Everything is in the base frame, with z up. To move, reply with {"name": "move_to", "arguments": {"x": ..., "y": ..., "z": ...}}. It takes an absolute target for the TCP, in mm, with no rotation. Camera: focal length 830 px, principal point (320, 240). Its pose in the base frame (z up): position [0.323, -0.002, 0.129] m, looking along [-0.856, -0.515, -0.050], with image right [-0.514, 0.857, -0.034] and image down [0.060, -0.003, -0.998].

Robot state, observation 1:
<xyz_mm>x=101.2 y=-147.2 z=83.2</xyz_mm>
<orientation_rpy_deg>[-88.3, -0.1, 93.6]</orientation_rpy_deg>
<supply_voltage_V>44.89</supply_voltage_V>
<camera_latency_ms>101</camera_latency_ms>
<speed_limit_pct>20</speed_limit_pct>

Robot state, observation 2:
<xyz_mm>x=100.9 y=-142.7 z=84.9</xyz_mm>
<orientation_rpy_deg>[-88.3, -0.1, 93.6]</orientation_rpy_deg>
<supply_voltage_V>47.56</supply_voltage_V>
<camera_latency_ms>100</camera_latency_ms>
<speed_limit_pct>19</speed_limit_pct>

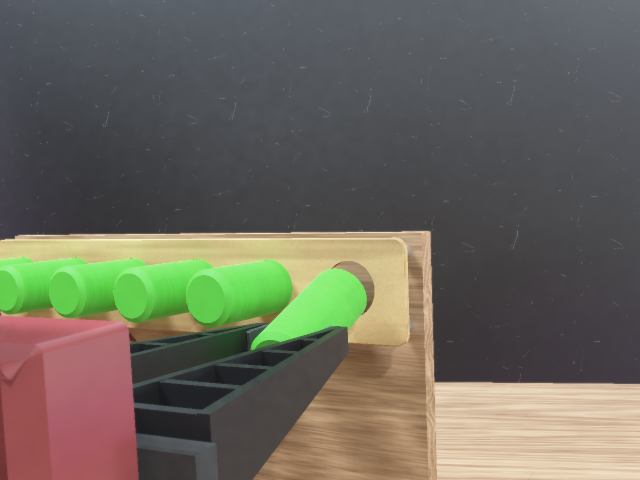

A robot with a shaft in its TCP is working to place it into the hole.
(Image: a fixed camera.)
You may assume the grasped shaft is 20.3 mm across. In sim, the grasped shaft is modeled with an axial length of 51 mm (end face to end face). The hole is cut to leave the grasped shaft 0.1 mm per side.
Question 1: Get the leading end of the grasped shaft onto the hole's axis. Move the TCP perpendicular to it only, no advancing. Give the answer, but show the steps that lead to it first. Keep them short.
Now at x=100.9 y=-142.7 z=84.9
Move by x=0.0 y=-0.8 z=0.5
x: 100.9 + 0.0 = 100.9
y: -142.7 - 0.8 = -143.5
z: 84.9 + 0.5 = 85.4
Final answer: {"name": "move_to", "arguments": {"x": 100.9, "y": -143.5, "z": 85.4}}

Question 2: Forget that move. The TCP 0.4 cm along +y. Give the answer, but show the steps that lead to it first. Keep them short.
Now at x=100.9 y=-142.7 z=84.9
Move by x=0.0 y=4.0 z=0.0
x: 100.9 + 0.0 = 100.9
y: -142.7 + 4.0 = -138.7
z: 84.9 + 0.0 = 84.9
Final answer: {"name": "move_to", "arguments": {"x": 100.9, "y": -138.7, "z": 84.9}}

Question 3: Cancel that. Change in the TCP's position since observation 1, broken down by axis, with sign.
x=-0.3 y=4.5 z=1.7
